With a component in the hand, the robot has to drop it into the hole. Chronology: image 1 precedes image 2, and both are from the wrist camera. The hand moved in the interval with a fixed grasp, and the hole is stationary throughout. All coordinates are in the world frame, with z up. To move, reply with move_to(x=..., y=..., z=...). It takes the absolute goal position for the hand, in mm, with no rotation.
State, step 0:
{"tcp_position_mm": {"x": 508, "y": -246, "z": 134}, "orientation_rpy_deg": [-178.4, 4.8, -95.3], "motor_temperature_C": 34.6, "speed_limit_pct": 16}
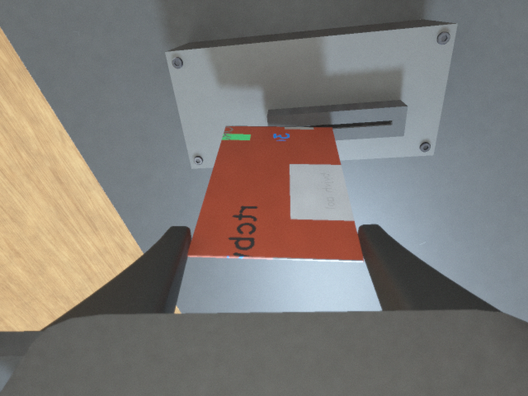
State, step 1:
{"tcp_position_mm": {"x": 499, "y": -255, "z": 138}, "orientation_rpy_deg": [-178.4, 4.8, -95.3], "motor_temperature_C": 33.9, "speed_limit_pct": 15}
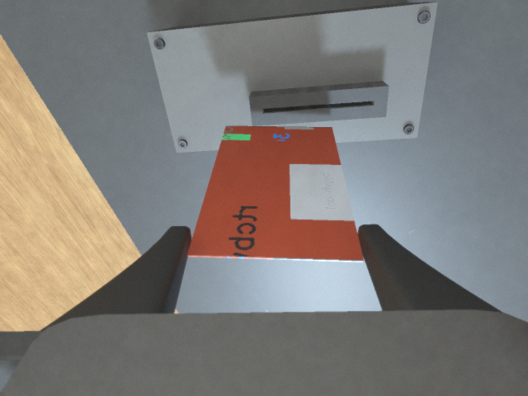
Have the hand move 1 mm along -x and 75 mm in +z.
move_to(x=498, y=-255, z=213)
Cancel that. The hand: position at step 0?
{"x": 508, "y": -246, "z": 134}
